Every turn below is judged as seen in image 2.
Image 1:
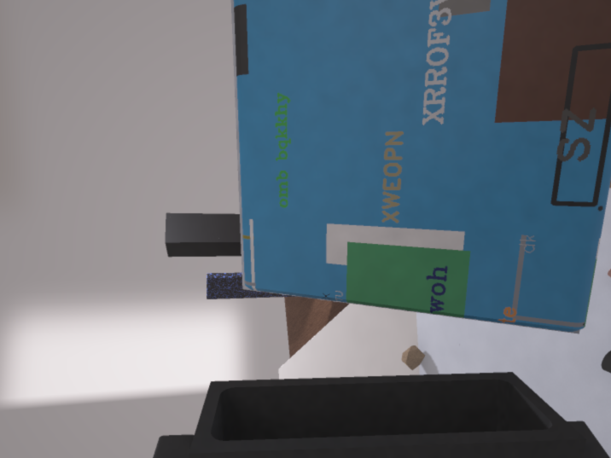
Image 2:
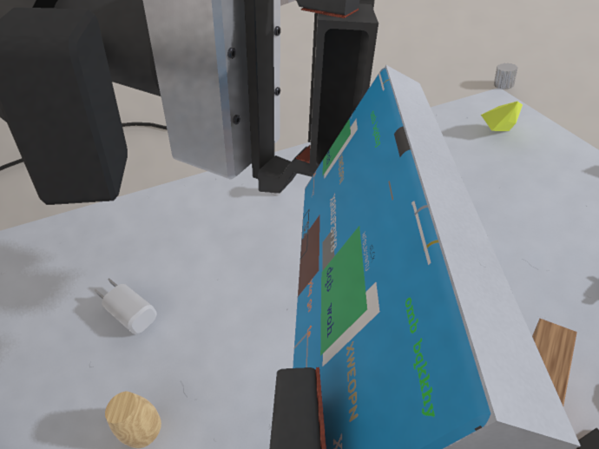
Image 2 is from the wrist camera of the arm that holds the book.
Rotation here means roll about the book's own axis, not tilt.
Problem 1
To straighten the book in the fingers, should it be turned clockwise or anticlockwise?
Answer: Anticlockwise

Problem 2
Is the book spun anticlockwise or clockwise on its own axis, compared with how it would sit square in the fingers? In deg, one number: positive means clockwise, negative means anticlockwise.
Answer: +26

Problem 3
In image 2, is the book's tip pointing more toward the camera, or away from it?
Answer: Away
